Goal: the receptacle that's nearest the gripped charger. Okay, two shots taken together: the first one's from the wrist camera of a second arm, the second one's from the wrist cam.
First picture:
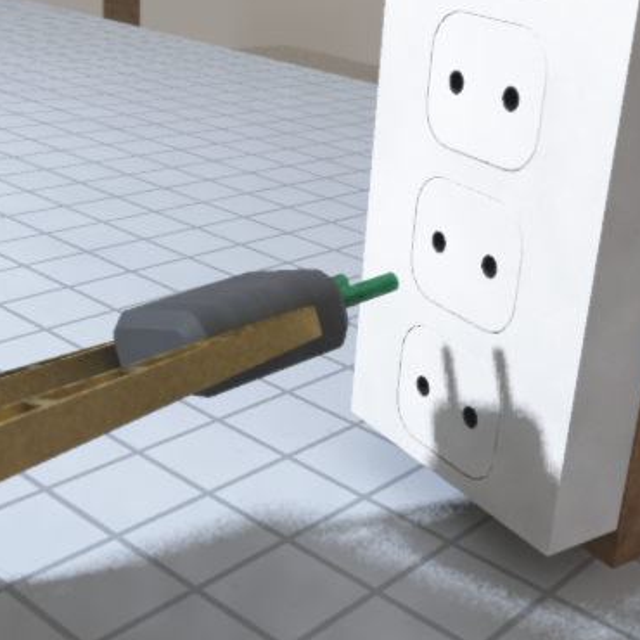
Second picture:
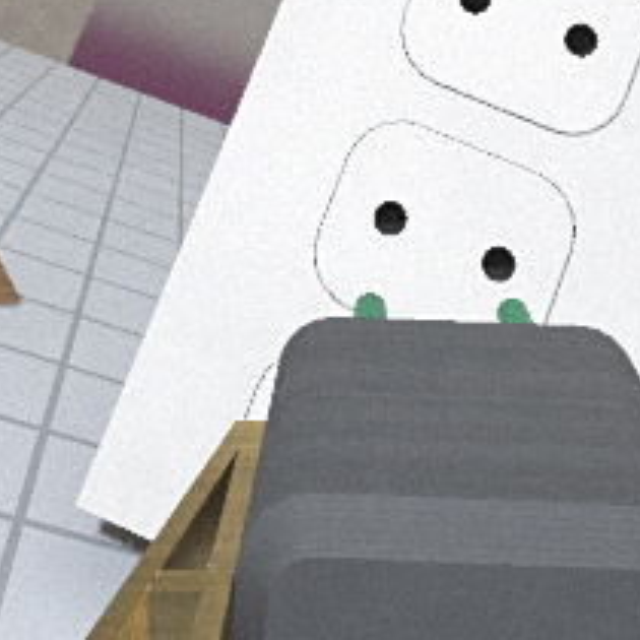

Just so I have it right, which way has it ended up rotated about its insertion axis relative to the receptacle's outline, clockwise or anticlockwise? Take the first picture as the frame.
Anticlockwise
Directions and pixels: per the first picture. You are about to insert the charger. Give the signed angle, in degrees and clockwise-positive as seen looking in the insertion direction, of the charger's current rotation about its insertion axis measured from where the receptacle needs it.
-20°
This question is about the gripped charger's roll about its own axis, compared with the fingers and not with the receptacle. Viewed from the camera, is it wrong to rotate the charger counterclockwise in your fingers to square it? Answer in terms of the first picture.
No
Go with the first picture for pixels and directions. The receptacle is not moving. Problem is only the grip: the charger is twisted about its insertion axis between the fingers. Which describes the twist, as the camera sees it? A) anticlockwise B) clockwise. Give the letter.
B
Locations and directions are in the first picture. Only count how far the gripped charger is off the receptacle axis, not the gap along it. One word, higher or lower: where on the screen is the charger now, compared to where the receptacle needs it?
lower
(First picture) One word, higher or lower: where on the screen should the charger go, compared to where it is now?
higher
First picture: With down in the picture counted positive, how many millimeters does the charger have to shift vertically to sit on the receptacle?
-2.9 mm
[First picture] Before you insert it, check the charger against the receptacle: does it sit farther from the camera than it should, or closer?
Farther
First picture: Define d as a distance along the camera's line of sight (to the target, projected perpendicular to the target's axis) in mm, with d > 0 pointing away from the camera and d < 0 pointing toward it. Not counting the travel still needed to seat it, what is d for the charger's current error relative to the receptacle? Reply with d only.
2.1
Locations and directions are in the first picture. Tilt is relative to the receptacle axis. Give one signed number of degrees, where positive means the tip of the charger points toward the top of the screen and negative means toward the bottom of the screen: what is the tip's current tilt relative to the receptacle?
8
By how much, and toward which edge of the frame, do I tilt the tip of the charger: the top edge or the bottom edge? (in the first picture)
8° toward the bottom edge
